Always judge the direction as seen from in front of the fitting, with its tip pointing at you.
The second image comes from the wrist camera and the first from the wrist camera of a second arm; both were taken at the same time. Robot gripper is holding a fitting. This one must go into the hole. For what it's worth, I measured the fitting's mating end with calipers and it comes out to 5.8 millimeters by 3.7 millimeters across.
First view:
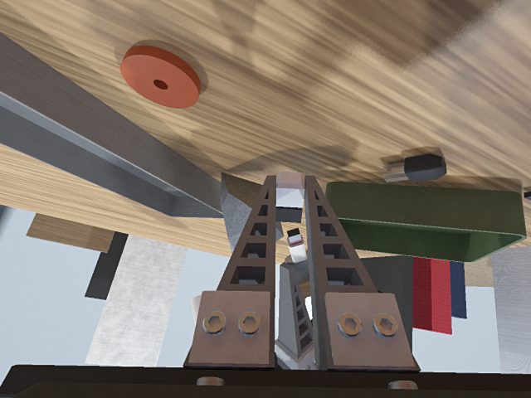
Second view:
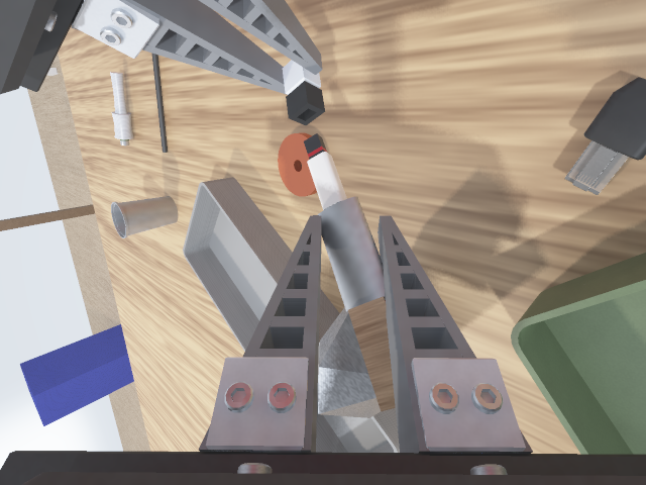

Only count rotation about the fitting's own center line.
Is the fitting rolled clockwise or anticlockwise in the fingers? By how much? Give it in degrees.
clockwise, 27°
